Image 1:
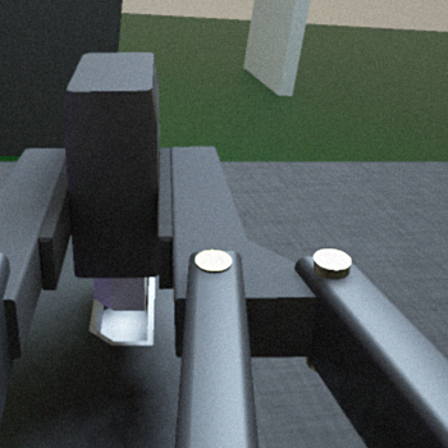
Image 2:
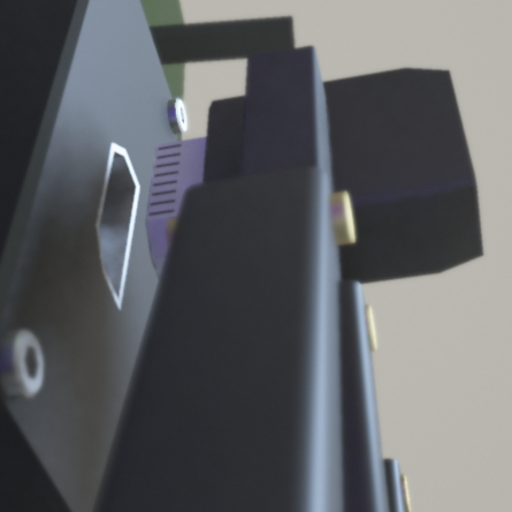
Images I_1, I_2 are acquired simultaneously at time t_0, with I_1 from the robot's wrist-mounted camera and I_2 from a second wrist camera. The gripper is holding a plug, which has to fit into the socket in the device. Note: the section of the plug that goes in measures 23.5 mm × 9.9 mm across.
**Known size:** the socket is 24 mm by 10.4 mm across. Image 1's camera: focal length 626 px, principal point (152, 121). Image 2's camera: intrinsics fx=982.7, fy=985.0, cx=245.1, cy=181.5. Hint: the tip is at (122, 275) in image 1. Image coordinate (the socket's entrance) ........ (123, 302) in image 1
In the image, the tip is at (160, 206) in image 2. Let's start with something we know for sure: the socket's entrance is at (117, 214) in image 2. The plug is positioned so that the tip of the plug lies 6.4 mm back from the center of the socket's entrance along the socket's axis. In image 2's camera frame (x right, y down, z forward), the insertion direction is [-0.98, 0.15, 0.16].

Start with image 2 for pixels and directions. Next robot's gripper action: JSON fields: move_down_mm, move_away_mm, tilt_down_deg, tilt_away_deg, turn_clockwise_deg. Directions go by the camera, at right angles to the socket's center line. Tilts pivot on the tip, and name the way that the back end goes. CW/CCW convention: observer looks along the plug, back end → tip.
{"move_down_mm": 0.1, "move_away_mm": -0.2, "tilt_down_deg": 0, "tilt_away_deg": 0, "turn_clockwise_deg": 0}
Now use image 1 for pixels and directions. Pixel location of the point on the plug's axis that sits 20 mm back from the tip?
(119, 187)
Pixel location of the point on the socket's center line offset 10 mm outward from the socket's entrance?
(122, 260)
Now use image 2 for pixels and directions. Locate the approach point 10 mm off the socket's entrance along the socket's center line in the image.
(184, 204)
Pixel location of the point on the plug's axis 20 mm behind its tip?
(296, 185)
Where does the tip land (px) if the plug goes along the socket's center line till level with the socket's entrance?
(117, 213)
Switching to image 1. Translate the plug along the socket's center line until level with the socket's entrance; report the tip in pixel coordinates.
(123, 301)
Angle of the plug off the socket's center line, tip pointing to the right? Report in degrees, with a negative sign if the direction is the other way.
0
